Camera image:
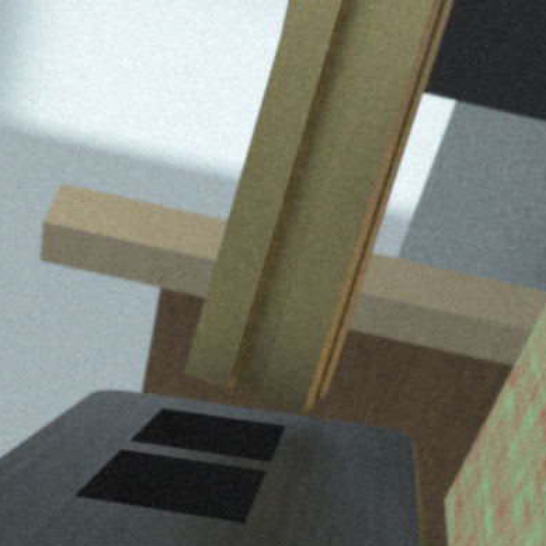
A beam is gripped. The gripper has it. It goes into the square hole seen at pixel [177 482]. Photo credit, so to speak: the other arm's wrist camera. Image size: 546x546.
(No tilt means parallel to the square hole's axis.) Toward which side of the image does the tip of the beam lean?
Left
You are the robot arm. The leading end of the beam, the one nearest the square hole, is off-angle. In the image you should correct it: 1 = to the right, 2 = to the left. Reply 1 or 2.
1
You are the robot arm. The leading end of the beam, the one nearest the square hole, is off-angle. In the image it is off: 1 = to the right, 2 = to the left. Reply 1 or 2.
2
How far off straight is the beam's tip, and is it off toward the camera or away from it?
3°, away from the camera
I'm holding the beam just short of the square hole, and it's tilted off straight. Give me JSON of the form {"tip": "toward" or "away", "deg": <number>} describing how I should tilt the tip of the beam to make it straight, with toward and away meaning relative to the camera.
{"tip": "toward", "deg": 3}
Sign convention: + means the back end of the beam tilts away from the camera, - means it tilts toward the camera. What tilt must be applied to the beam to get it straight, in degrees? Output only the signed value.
+3
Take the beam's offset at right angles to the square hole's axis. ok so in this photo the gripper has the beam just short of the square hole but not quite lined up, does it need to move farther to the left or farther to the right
farther to the left
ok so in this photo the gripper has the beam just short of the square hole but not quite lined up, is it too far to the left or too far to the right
too far to the right
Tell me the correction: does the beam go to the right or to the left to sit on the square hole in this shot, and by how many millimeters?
To the left, 7.7 millimeters
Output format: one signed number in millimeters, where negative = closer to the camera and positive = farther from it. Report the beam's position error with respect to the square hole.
29.1
